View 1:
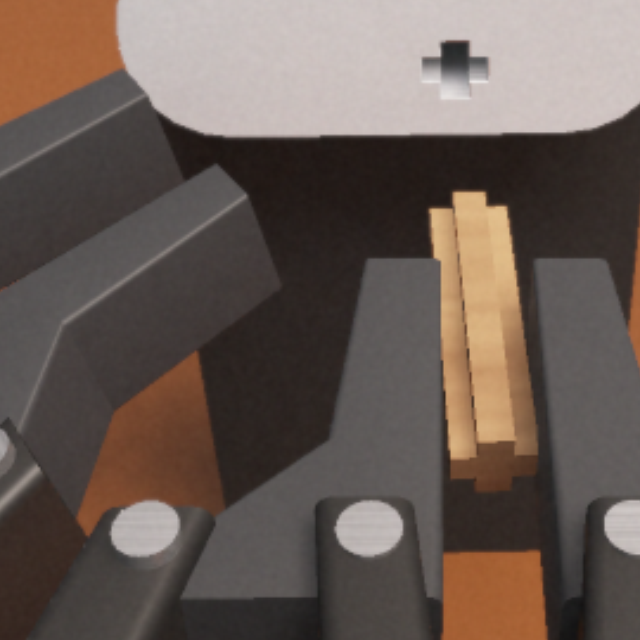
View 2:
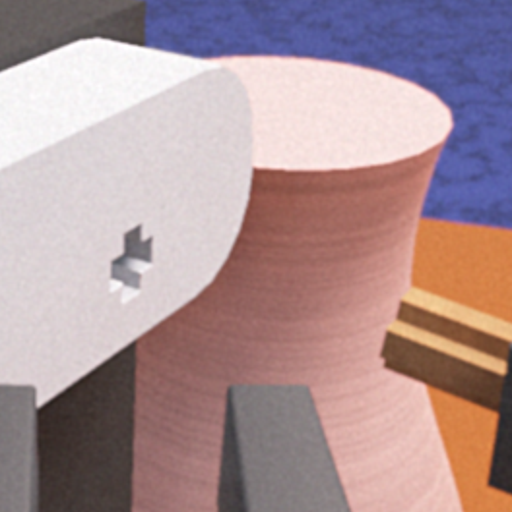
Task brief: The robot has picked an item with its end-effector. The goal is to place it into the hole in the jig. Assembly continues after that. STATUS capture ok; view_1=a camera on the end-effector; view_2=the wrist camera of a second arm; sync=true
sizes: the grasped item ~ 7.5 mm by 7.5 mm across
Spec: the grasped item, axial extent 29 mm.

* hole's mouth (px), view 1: x=454, y=69

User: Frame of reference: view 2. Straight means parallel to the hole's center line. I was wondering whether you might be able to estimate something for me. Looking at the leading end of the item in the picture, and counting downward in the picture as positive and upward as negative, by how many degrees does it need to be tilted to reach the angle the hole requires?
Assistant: +4.5°

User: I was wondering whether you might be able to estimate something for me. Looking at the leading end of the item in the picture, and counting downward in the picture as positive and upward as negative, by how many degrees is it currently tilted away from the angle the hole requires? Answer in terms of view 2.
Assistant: -4.5°
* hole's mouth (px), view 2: x=132, y=263
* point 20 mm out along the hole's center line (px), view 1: x=457, y=172

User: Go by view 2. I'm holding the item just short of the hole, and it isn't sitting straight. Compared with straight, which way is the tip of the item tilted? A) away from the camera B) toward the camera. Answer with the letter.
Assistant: B

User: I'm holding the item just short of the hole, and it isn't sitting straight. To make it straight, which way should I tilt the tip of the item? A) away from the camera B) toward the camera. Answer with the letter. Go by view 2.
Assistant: A
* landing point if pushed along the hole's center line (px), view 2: x=137, y=250
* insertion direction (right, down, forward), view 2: [-0.83, -0.26, 0.50]
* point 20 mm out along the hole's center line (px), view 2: x=305, y=315
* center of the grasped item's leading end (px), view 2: x=397, y=327
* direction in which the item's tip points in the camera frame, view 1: [-0.08, -0.69, 0.72]
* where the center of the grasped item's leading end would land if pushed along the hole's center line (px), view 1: x=462, y=62
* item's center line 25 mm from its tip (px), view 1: x=490, y=428
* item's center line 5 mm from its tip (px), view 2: x=447, y=347
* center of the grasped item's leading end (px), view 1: x=467, y=218

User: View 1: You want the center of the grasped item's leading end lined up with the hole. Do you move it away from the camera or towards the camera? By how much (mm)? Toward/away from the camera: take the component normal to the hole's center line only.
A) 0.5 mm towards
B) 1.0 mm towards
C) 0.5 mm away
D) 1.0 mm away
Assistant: D
